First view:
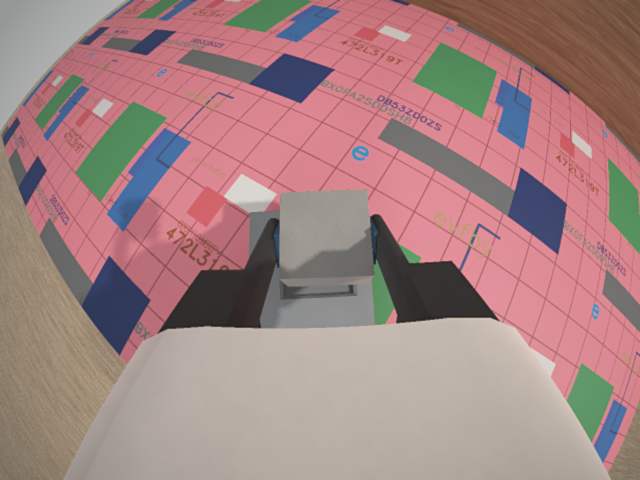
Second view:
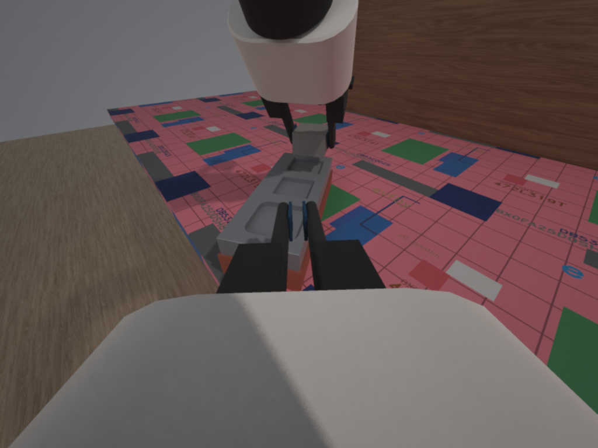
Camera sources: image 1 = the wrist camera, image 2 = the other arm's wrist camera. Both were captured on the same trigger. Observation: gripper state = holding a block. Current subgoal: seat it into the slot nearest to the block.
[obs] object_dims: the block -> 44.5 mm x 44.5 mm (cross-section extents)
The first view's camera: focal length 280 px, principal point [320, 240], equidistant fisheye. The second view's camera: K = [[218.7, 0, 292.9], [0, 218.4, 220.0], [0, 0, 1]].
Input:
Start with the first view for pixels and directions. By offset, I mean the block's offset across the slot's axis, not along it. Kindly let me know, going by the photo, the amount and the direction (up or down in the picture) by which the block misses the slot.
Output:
Up, 2.2 mm
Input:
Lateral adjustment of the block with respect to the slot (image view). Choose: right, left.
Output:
Left
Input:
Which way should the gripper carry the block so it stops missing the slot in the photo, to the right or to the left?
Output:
It should carry it to the left.
